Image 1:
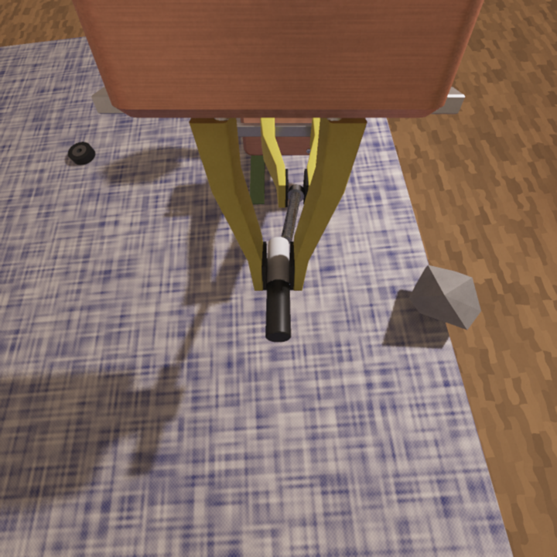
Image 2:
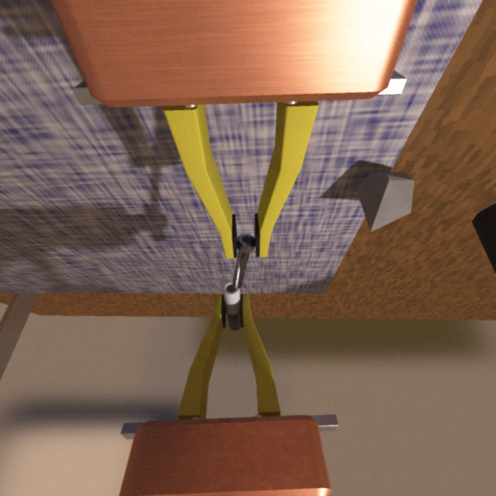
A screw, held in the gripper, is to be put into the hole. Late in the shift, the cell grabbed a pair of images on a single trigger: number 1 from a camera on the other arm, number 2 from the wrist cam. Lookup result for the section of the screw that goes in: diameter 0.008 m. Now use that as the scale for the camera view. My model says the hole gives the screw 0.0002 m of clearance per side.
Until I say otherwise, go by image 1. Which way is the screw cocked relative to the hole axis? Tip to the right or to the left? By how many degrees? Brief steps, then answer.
Tip at [286, 240]
50 mm back along its center line: [296, 192]
If it were straight, that would be at [285, 191]
The difference has a component of 11.4 px to the right
At about 1.32 px/mm, that's 11.4 / 1.32 = 8.6 mm
Its rear end leans asin(8.6 / 50) = 10° that way, so its tip points to the left
=> 10° left
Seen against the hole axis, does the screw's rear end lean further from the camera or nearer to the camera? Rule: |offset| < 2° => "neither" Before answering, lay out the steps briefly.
Tip at [286, 240]
50 mm back along its center line: [296, 192]
If it were straight, that would be at [285, 191]
The difference has a component of 0.5 px further from the camera
At about 1.09 px/mm, that's 0.5 / 1.09 = 0.5 mm
Its rear end leans asin(0.5 / 50) = 1° that way, so its tip points nearer to the camera
=> neither
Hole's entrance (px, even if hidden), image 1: [278, 243]
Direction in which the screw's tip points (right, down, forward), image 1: [-0.17, 0.80, -0.57]
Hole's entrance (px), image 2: [231, 287]
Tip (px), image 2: [237, 284]
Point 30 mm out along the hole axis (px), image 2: [228, 264]
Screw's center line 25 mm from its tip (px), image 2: [241, 265]
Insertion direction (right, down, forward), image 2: [0.02, 0.68, 0.74]
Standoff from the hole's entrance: 3.3 mm
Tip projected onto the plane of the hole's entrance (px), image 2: [237, 287]
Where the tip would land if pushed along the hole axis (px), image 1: [286, 243]
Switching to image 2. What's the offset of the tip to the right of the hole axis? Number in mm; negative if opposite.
+5.2
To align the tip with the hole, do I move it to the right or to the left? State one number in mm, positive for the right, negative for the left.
-5.2
